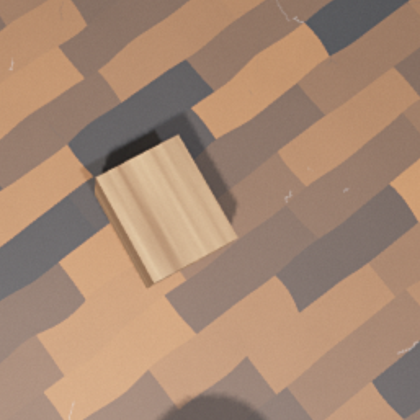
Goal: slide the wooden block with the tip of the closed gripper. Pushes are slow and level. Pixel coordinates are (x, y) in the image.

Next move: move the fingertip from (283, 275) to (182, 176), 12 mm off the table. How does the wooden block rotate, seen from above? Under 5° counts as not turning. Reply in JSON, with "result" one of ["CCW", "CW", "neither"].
{"result": "CCW"}
